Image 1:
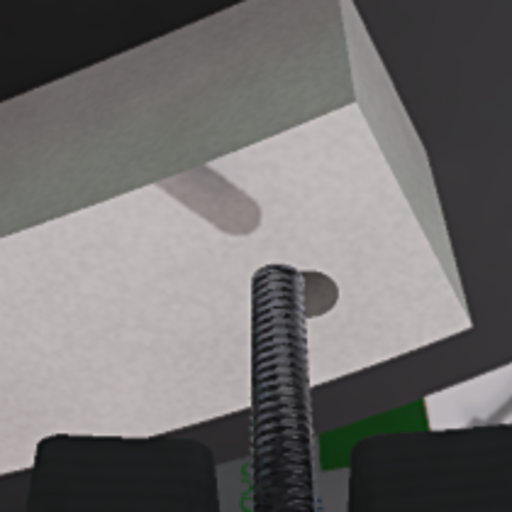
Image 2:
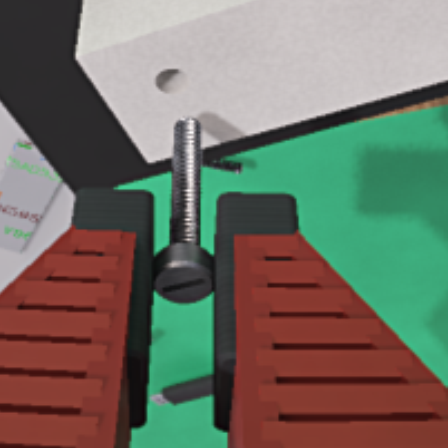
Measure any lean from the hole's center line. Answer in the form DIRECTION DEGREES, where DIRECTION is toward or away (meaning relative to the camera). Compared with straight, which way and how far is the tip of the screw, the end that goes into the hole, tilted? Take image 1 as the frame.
toward 7.9

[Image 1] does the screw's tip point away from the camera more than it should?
no

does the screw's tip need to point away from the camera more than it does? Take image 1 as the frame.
yes

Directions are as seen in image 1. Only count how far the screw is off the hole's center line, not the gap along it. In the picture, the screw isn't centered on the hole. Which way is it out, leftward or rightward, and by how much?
Leftward, 2 mm

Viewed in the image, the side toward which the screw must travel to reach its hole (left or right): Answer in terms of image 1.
Right

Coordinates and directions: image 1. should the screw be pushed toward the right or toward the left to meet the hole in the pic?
toward the right

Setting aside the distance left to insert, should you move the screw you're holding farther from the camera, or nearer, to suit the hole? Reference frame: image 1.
Farther

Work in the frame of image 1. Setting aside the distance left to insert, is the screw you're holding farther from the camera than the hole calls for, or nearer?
Nearer

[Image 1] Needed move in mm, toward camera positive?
-5 mm
